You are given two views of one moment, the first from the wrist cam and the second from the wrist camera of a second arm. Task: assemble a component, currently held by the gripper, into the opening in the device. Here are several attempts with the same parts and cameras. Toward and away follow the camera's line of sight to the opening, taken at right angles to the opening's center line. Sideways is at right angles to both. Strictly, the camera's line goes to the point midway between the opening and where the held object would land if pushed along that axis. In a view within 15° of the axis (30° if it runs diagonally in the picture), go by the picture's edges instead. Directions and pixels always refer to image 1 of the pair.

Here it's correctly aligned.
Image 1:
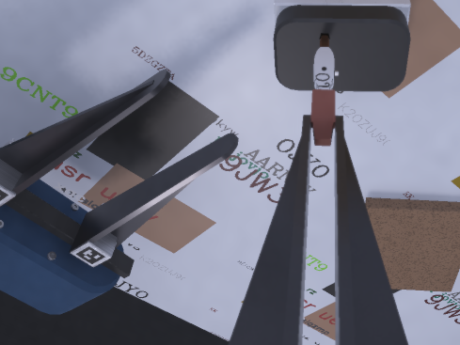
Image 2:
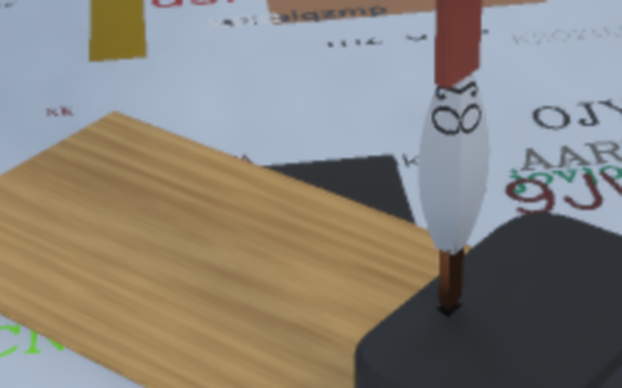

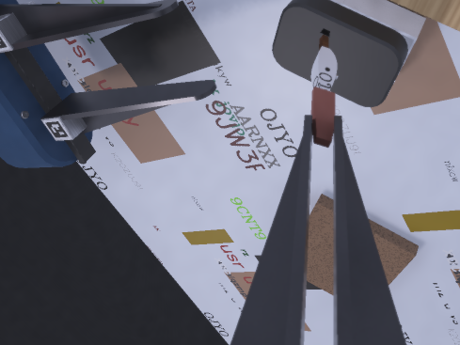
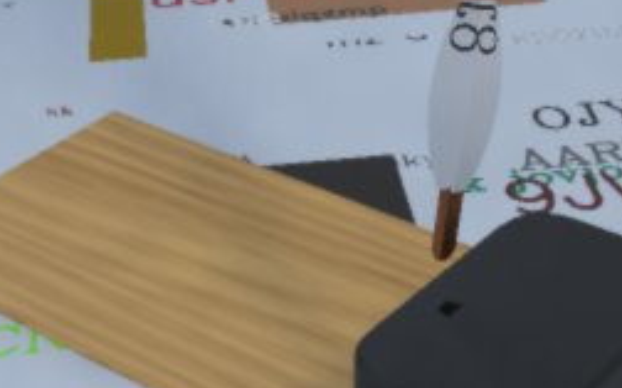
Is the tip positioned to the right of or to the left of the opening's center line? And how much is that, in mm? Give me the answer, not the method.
right, 1 mm

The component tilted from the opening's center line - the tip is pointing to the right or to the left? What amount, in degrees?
left, 16.9 degrees
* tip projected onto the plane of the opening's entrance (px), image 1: (330, 28)
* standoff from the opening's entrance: 8 mm

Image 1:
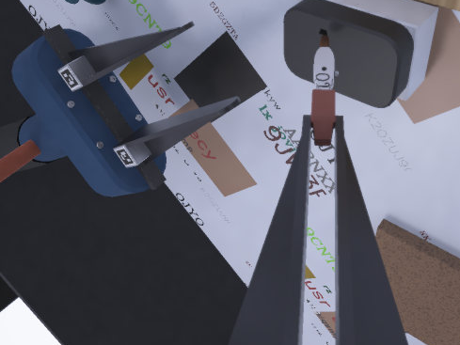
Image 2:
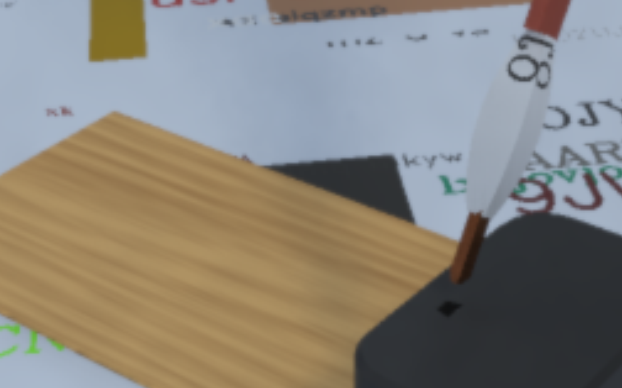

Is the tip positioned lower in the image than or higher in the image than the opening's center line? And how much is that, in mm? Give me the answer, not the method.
lower, 2 mm

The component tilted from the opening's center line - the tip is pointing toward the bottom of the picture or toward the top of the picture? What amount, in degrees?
up, 22.7 degrees

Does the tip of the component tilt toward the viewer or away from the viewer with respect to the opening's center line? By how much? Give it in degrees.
away, 22.2 degrees
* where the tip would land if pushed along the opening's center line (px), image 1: (328, 33)
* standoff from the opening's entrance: 4 mm

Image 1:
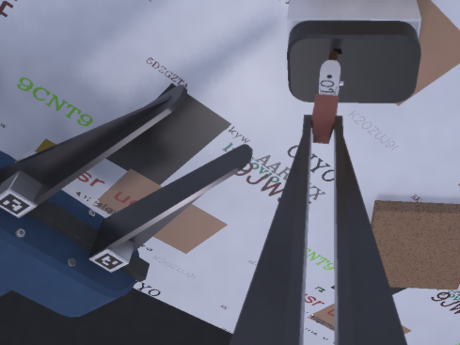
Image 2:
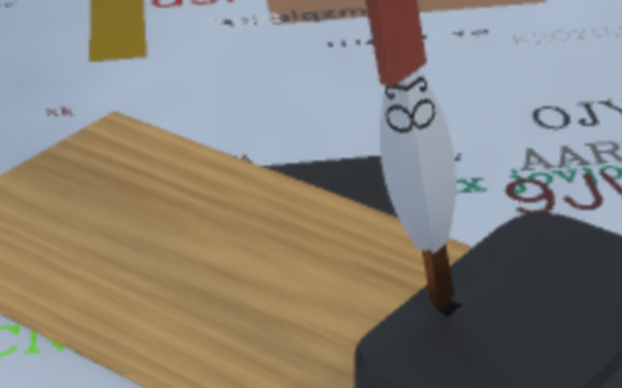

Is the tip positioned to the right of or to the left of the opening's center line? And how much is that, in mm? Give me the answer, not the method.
left, 2 mm

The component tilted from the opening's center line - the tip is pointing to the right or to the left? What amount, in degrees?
right, 3.5 degrees

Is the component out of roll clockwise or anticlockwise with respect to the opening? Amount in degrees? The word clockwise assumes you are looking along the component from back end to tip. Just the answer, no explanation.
clockwise, 2.4 degrees

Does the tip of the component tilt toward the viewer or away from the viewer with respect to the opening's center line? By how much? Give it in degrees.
away, 8.9 degrees
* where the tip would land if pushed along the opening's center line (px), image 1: (333, 51)
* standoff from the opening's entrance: 1 mm

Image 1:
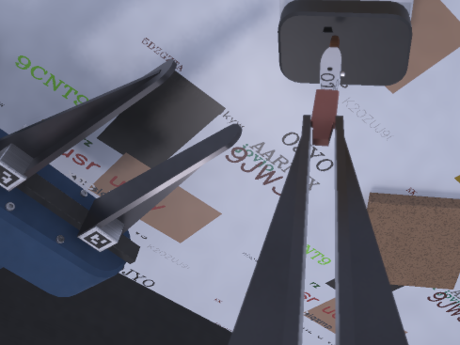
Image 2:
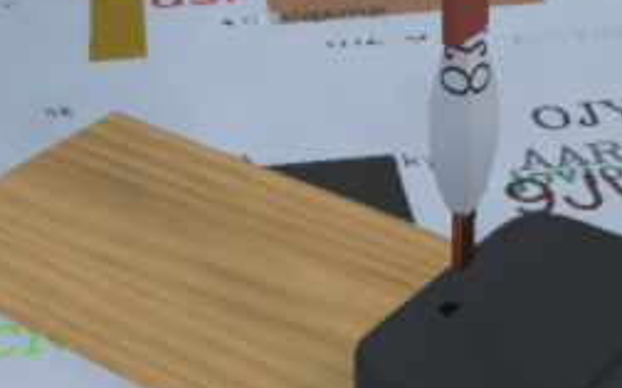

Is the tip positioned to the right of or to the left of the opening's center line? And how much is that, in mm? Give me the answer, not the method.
right, 4 mm

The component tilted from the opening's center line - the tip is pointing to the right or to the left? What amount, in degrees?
right, 2.4 degrees

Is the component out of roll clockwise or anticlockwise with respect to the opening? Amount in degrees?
0.0 degrees

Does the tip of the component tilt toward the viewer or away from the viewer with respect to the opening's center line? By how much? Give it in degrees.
toward, 0.1 degrees
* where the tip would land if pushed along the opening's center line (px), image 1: (335, 30)
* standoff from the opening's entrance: 6 mm
